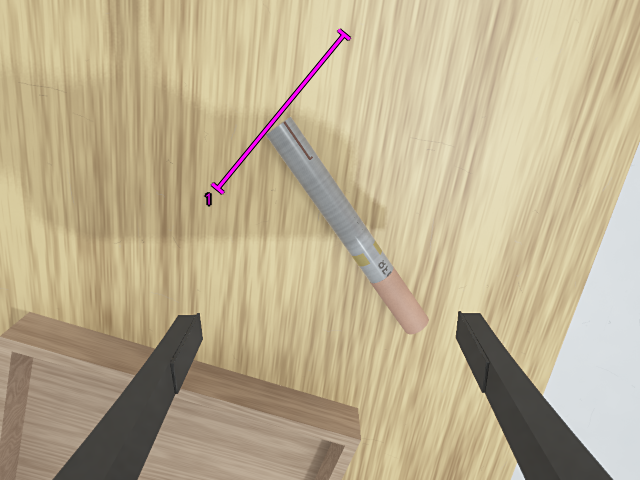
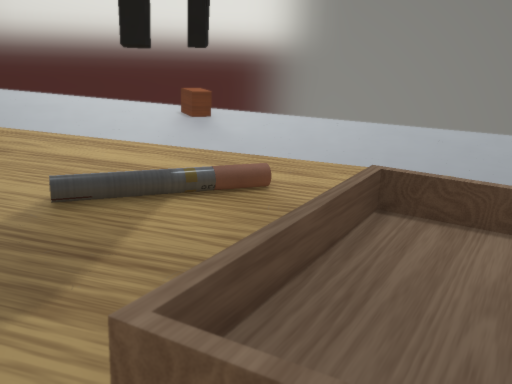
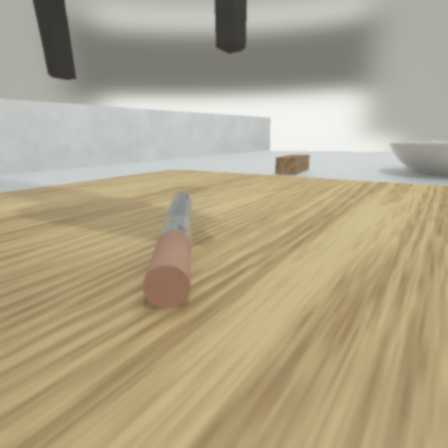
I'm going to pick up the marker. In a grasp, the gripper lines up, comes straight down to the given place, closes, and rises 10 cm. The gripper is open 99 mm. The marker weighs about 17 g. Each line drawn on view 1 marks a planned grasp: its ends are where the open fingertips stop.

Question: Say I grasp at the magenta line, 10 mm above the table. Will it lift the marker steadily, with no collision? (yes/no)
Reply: no
